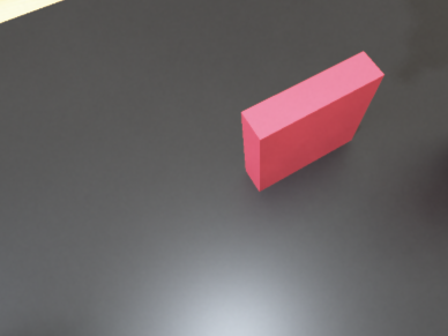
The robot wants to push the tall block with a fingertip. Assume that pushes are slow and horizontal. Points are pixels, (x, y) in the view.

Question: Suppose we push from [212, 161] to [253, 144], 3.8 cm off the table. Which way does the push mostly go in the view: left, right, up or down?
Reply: right

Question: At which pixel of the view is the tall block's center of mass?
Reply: [306, 128]

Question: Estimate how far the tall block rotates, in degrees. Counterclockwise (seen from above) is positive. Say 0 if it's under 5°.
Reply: 0
